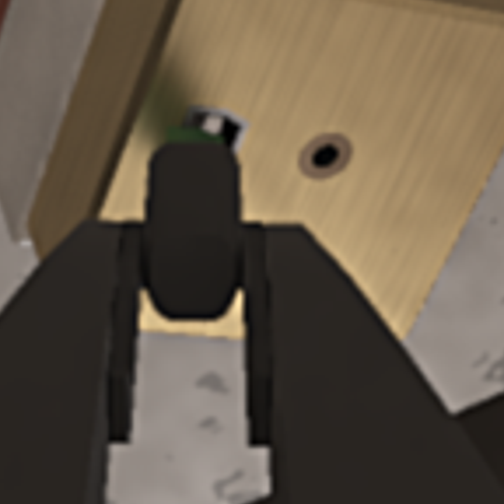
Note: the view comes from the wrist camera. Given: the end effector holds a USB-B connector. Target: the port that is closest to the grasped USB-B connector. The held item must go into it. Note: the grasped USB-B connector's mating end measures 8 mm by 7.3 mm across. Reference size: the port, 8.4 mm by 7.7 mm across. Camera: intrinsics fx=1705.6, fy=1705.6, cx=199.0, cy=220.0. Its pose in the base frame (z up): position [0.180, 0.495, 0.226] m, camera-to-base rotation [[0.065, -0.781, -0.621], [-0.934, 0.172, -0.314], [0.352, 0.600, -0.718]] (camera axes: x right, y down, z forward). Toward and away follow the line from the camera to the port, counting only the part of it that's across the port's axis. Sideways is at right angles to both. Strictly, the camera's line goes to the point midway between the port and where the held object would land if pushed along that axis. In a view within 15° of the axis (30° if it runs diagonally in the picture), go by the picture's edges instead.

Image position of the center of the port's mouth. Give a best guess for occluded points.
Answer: (209, 140)
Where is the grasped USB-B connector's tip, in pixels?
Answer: (194, 154)
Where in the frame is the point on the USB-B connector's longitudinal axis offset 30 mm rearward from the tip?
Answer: (192, 255)
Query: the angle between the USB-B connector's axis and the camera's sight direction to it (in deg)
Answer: 23°
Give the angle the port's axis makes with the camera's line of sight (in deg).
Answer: 39°
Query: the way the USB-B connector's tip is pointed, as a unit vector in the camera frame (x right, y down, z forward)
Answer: [0.00, -0.43, 0.90]
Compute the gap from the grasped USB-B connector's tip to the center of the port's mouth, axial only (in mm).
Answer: 2 mm
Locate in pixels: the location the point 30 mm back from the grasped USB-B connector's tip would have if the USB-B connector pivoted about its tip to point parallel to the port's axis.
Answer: (266, 295)
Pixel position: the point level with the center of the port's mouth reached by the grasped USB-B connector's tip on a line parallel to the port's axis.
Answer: (190, 145)
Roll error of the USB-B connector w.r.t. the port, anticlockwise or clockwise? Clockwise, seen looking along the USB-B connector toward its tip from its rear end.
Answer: anticlockwise
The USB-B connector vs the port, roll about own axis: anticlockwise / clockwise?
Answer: anticlockwise
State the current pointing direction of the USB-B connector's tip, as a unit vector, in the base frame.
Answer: [-0.22, -0.36, -0.91]
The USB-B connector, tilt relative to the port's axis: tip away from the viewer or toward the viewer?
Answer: away
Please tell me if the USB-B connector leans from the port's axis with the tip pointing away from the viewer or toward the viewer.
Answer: away
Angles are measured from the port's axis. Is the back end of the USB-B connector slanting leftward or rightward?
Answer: It slants leftward.
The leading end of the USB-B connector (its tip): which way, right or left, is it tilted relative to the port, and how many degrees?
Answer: Right, 11°
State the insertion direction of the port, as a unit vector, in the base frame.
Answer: [-0.02, -0.07, -1.00]
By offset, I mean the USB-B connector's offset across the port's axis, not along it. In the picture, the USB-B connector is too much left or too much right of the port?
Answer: Too much left
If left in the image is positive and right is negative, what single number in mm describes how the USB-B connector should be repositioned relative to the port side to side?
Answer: -3 mm
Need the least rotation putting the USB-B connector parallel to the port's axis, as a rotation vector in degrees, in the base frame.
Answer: [18, -12, 0]
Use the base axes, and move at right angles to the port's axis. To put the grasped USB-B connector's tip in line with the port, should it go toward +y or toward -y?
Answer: -y
